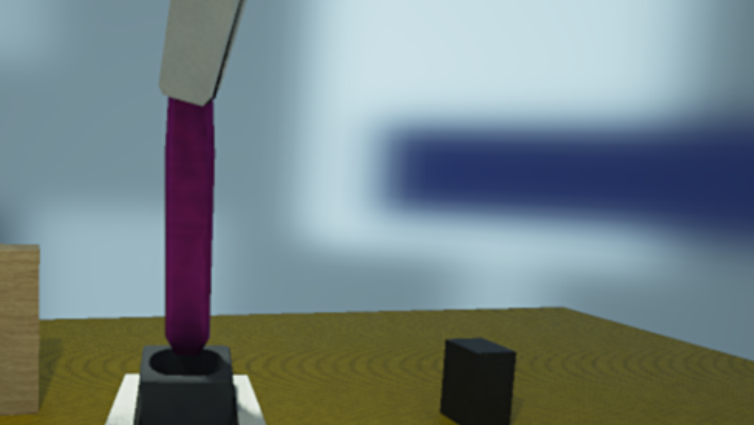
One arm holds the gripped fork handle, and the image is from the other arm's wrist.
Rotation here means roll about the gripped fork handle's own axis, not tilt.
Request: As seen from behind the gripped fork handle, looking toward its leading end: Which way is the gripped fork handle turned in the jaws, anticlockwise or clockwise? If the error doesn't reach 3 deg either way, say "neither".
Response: anticlockwise

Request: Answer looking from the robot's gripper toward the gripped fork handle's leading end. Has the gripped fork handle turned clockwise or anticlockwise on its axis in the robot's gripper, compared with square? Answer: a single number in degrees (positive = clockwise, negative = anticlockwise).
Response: -6
